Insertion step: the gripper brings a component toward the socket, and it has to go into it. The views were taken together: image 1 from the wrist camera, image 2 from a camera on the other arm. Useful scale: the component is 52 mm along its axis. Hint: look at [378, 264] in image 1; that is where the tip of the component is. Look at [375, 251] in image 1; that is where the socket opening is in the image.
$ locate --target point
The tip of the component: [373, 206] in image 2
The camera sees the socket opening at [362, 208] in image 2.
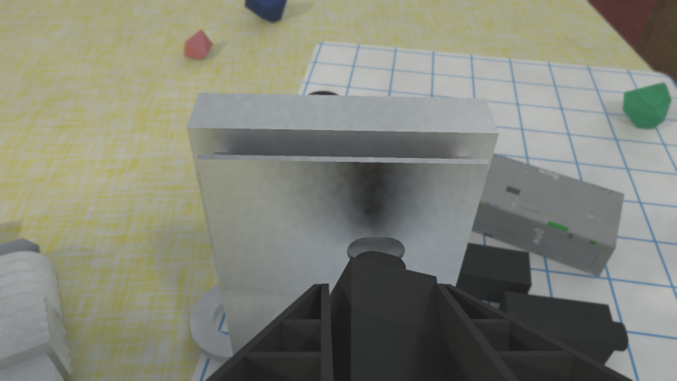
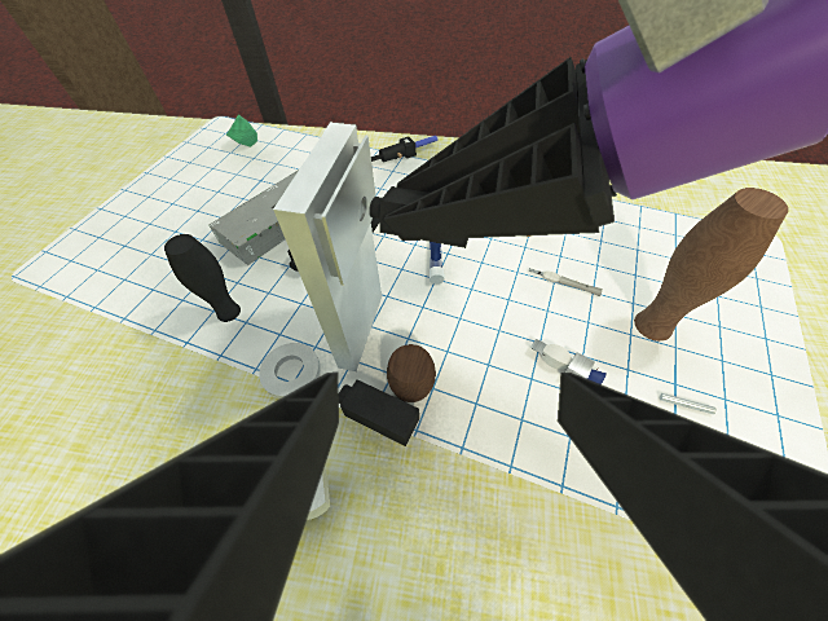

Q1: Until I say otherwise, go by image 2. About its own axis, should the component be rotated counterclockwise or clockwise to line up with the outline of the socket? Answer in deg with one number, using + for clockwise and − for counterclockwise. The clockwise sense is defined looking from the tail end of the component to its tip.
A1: -17

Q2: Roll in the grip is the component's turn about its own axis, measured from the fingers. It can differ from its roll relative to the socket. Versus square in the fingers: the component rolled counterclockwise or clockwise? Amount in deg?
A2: 17° clockwise

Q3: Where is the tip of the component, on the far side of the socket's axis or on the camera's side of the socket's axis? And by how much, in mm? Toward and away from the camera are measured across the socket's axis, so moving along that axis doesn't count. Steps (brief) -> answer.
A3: Image 2: tip at [373, 206], socket at [362, 208]
Image 1: tip at [378, 264], socket at [375, 251]
Let g be the gap along the axis, d the offset away from image 2's camera, and s the offset downward in image 2
s ≈ -1.7 mm
In image 2 it looks 5.1 mm out along the axis: 0.95 g + 0.31 d = 5.1
In image 1 it looks 0.4 mm across the axis (right is positive): 0.66 d - 0.75 s = 0.4
Solving: g = 5.8 mm, d = -1.3 mm
Answer: 1.3 mm to the camera's side

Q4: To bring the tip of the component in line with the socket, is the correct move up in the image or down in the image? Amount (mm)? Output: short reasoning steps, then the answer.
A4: Tip at [373, 206], socket at [362, 208]
Gap along the axis ≈ 5.8 mm
Pushed straight in, it lands at [362, 205]
Its miss has a component of 3.3 px up in the image
Scale that way ≈ 1.96 px/mm
Offset = 3.3 / 1.96 = 1.7 mm
Answer: 1.7 mm down

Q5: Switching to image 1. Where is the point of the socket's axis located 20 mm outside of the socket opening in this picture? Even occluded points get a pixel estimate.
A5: [381, 321]

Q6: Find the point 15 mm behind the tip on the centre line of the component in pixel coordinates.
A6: [380, 320]

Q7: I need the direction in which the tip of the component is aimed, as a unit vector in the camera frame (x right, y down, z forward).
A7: [0.02, -0.70, 0.72]

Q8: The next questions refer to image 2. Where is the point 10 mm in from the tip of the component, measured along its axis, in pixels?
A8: [391, 210]

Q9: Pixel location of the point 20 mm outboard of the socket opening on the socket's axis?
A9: [399, 213]

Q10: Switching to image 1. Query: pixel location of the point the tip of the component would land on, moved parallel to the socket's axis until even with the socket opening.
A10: [377, 245]
